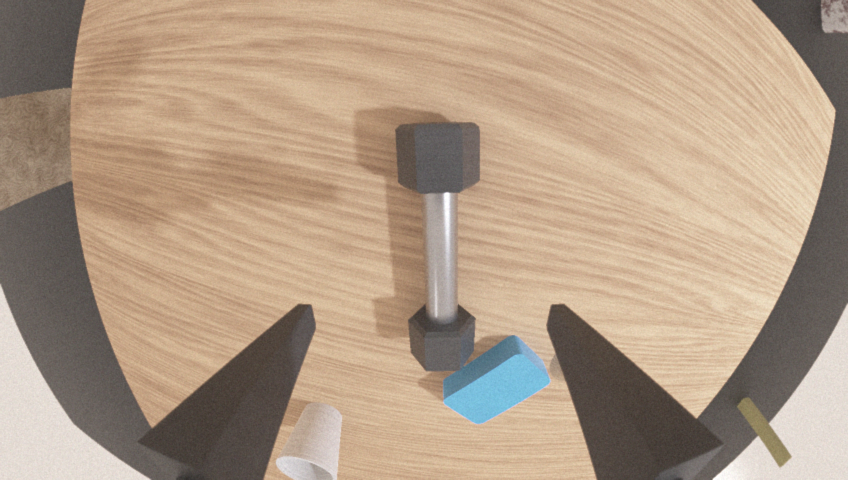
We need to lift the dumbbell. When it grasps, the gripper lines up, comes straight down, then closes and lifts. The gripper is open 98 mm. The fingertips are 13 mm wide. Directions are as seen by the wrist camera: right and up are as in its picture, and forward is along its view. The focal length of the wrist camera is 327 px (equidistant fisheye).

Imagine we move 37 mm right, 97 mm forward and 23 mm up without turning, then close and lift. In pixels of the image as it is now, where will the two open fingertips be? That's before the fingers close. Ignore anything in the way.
[411, 251] and [547, 251]

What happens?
It's held firmly, and lifts cleanly.

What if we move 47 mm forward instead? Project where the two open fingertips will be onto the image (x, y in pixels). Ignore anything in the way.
[341, 296] and [517, 296]

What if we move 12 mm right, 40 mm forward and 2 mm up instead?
[360, 295] and [542, 294]
